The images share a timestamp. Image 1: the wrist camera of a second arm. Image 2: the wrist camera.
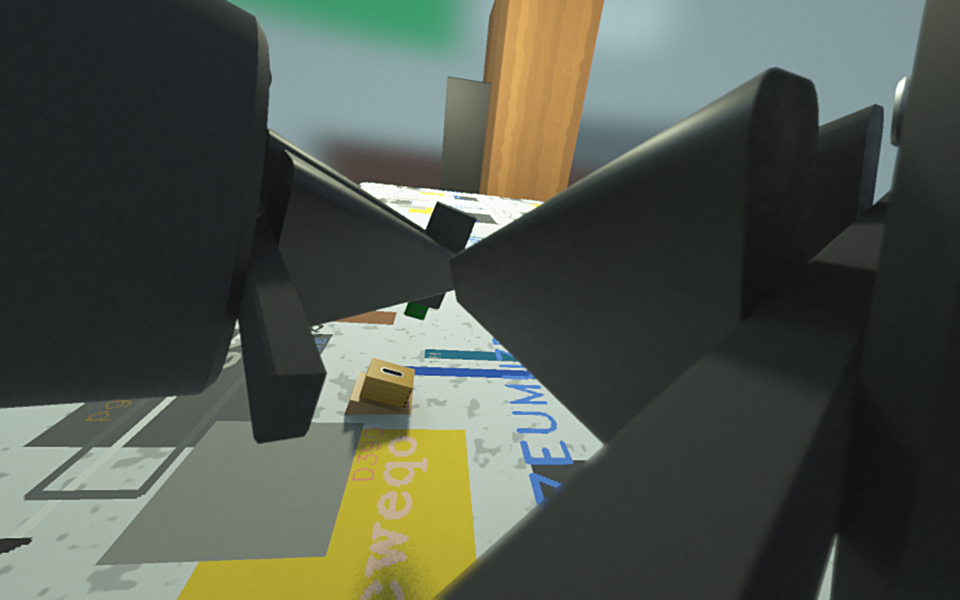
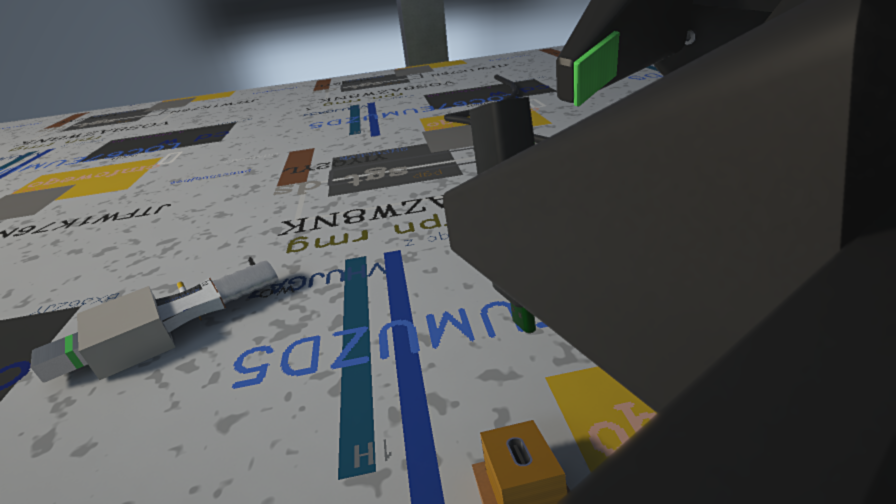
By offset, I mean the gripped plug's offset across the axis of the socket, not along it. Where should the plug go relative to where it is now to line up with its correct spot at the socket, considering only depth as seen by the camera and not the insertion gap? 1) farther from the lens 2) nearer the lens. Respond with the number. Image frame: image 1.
1
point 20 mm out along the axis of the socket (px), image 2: [508, 370]
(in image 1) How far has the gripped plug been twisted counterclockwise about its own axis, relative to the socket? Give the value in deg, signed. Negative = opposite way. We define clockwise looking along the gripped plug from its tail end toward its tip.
4.7
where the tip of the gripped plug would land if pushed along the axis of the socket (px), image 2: [539, 448]
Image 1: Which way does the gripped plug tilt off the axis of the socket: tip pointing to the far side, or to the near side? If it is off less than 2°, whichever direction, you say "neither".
neither
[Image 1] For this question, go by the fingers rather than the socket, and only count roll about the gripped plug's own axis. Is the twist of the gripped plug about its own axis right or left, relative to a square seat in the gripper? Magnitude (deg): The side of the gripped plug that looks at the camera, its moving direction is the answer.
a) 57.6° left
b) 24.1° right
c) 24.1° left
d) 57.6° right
c
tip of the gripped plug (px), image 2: [524, 325]
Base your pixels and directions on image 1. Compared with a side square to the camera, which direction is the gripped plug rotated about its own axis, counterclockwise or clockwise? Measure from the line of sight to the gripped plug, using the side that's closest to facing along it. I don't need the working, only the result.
counterclockwise
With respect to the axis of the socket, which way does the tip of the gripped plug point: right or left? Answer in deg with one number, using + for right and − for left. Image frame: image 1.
0.0
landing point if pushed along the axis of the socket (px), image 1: [389, 378]
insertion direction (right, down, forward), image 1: [-0.40, 0.86, 0.31]
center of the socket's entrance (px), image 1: [392, 372]
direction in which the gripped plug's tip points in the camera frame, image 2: [0.15, 0.95, 0.25]
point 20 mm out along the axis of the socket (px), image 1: [408, 332]
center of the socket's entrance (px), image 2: [518, 451]
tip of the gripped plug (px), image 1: [413, 317]
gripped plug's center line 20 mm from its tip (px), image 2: [512, 230]
